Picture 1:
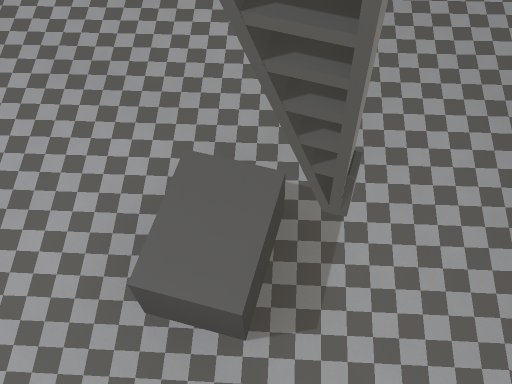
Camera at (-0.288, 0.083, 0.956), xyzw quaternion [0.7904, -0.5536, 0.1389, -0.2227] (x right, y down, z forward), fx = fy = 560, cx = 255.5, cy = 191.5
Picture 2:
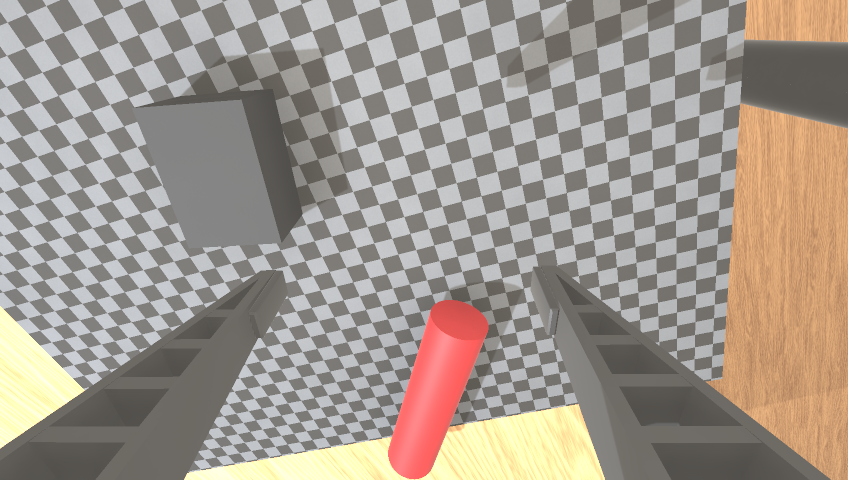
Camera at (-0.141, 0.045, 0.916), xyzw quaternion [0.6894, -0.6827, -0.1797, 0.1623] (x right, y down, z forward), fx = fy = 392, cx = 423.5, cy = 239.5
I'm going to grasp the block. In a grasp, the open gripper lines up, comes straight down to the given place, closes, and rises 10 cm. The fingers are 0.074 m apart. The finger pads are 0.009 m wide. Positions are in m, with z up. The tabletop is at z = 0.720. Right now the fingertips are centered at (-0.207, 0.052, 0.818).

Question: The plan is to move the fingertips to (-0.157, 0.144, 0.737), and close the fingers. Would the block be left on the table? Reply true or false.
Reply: true

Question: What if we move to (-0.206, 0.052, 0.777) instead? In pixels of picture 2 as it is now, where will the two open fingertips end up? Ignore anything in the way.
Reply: (320, 219) and (509, 215)
